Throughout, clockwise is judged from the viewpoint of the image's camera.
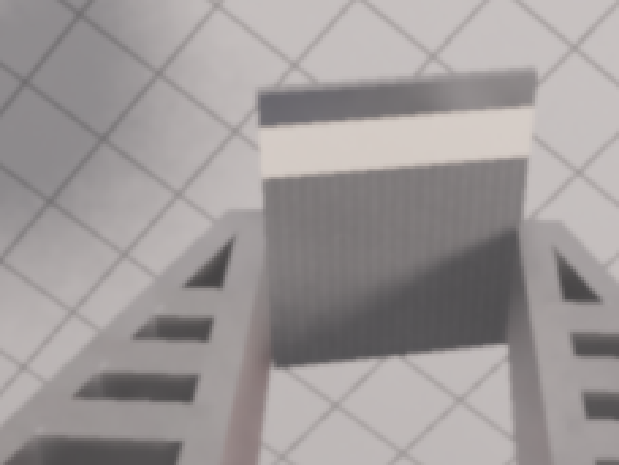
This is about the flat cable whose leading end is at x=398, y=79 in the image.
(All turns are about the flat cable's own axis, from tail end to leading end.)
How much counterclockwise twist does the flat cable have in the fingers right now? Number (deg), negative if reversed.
9.4
